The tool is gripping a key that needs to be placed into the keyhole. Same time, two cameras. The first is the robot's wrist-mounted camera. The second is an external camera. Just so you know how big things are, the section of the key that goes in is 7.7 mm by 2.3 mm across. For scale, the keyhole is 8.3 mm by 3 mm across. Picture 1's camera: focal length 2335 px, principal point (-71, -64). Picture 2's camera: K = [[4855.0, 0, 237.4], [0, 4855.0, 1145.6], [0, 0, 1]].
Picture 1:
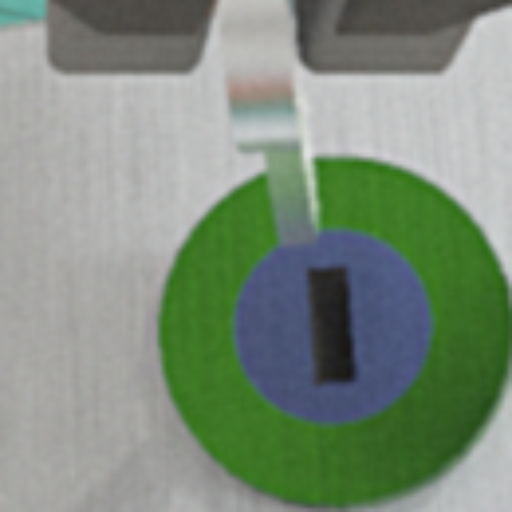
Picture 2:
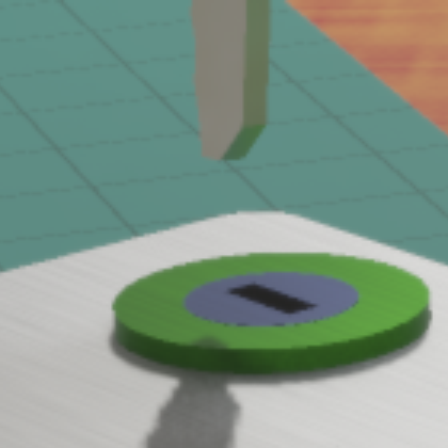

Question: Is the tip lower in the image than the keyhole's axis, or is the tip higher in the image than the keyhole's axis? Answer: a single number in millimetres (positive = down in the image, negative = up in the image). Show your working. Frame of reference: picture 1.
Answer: Tip at (298, 205), keyhole at (331, 325)
Gap along the axis ≈ 10.1 mm
Pushed straight in, it lands at (325, 247)
Its miss has a component of 77.6 px up in the image
Scale that way ≈ 13.97 px/mm
Offset = 77.6 / 13.97 = 5.6 mm
So: -5.6
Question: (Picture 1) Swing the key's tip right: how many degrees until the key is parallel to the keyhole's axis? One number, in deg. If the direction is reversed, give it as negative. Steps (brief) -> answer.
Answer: Tip at (298, 205)
30 mm back along its center line: (266, 16)
If it were straight, that would be at (196, 48)
The difference has a component of 71.2 px right
At about 17.88 px/mm, that's 71.2 / 17.88 = 4.0 mm
Its top leans asin(4.0 / 30) = 8° that way, so its tip points left
So: 8
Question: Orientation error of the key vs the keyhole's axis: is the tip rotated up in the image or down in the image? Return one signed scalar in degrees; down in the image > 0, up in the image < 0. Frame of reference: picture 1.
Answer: 3
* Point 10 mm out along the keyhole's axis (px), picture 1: (304, 287)
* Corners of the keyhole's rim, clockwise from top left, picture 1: (306, 269), (348, 265), (357, 382), (313, 385)
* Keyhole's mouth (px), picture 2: (271, 299)
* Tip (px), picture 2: (222, 157)
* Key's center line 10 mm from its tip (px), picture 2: (227, 26)
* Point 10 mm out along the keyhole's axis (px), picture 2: (266, 172)
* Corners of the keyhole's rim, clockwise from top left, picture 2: (223, 291), (254, 283), (319, 306), (288, 315)
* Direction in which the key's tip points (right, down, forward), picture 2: [-0.04, 0.94, 0.35]
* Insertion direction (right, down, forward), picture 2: [0.04, 0.89, 0.46]
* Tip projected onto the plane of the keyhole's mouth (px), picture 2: (228, 283)
